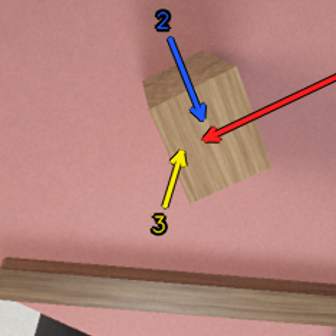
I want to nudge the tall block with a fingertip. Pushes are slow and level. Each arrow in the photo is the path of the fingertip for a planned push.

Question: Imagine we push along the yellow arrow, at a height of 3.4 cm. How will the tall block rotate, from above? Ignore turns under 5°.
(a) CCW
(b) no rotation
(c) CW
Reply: b
